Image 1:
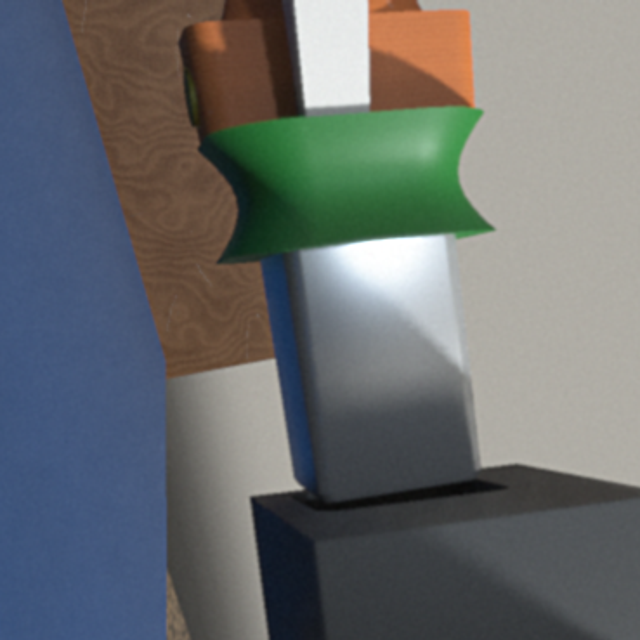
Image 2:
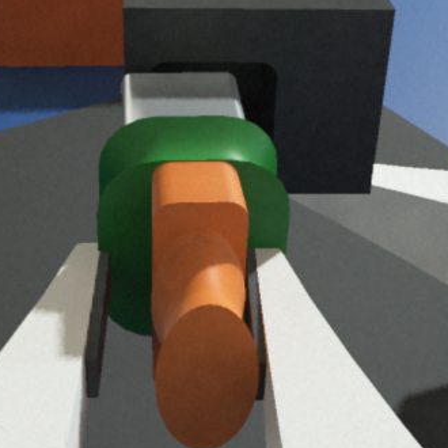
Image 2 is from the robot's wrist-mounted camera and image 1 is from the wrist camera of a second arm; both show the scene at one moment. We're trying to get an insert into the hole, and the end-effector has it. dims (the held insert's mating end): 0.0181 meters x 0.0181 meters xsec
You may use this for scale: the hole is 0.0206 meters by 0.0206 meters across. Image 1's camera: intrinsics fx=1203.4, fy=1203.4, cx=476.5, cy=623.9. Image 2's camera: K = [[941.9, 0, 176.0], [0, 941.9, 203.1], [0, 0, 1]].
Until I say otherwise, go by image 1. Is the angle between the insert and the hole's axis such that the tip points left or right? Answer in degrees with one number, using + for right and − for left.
2
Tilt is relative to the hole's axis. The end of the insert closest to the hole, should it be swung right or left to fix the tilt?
It should be swung left.
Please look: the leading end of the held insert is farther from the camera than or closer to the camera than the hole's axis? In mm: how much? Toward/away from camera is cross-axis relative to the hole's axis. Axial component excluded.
5.5 mm farther
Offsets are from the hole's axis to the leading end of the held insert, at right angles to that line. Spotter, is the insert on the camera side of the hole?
No
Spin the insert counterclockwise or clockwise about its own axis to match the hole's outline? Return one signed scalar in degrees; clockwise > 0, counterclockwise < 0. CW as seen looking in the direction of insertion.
0
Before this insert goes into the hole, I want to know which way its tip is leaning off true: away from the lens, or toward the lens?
Away from the lens
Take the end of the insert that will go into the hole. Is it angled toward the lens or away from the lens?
Away from the lens
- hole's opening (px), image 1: (396,492)
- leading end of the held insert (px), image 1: (385,480)
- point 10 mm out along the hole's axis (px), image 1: (386,398)
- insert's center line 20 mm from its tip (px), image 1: (360,297)
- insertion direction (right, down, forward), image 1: [0.09, 0.97, 0.23]
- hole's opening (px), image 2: (211,120)
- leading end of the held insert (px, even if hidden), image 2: (177,121)
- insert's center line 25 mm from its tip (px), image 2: (187,204)
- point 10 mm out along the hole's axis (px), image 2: (214,148)
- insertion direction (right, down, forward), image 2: [-0.01, -0.52, 0.86]
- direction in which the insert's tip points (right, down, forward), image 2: [-0.05, -0.55, 0.84]
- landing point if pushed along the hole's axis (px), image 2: (177,119)
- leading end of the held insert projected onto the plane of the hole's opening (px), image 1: (385,487)
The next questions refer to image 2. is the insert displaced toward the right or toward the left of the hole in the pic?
toward the left
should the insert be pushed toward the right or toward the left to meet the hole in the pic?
toward the right
